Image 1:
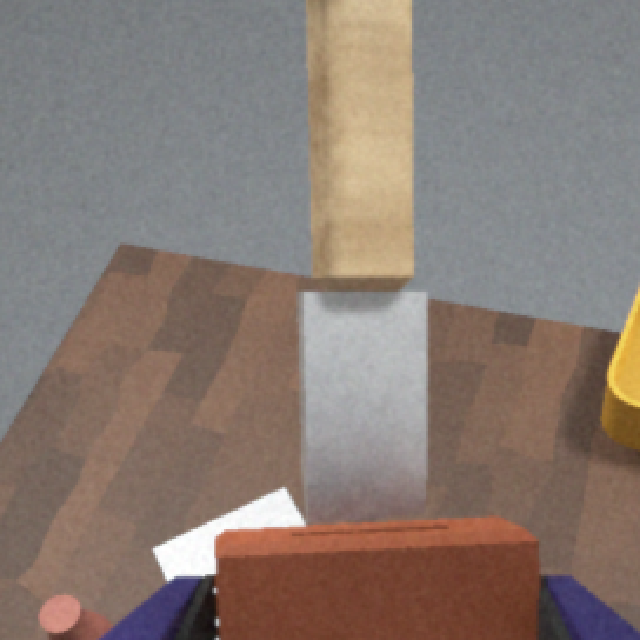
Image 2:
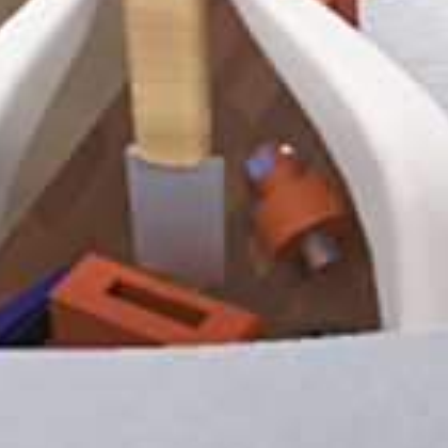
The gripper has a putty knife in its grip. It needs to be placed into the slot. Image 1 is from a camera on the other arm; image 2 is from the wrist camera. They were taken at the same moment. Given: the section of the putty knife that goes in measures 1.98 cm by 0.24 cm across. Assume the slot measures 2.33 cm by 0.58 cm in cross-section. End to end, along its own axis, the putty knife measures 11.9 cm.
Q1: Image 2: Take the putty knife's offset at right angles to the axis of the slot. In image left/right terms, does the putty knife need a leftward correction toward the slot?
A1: Yes

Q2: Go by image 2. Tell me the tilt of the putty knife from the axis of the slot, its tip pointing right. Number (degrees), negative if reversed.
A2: +1

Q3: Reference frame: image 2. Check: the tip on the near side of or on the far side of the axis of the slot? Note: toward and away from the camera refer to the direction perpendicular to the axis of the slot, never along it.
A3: Far side

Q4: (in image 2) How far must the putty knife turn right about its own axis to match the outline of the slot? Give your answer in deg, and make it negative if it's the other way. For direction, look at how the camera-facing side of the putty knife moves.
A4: -14

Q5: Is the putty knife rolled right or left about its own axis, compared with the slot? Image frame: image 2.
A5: Right

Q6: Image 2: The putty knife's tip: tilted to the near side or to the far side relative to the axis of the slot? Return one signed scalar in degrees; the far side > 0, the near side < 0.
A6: +2
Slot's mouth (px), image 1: [373, 528]
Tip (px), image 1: [366, 517]
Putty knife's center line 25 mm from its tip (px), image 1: [364, 353]
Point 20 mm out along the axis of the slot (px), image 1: [370, 389]
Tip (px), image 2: [181, 275]
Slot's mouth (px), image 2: [156, 301]
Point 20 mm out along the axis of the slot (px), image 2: [153, 232]
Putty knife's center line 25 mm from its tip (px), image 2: [176, 189]
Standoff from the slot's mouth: 0 mm
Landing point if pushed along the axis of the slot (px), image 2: [181, 276]
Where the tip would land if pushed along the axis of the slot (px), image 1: [366, 519]
